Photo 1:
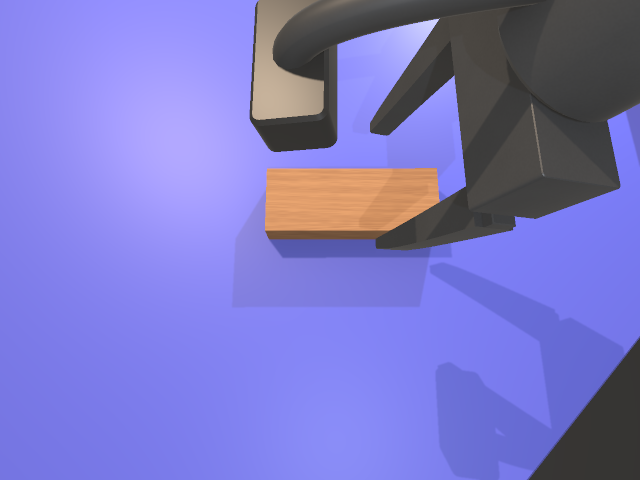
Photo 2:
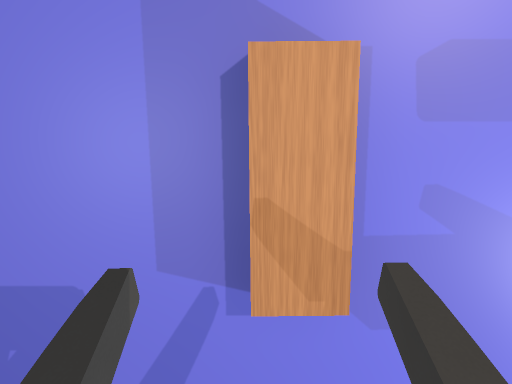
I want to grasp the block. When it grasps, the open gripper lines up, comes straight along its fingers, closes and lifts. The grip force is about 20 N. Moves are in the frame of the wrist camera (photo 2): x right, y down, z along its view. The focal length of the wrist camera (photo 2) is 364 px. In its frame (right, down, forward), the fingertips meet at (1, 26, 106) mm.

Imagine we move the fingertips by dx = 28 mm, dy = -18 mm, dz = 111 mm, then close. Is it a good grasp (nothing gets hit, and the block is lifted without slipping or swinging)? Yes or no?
Yes

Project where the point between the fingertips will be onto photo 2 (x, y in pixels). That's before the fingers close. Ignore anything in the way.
(304, 204)

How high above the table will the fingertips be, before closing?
6 mm

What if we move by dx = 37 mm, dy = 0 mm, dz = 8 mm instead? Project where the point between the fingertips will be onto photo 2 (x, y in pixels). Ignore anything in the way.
(376, 273)

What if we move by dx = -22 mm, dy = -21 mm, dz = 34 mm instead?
(201, 205)

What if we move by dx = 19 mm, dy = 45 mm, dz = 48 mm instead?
(302, 359)

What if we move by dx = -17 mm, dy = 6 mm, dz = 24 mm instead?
(209, 280)
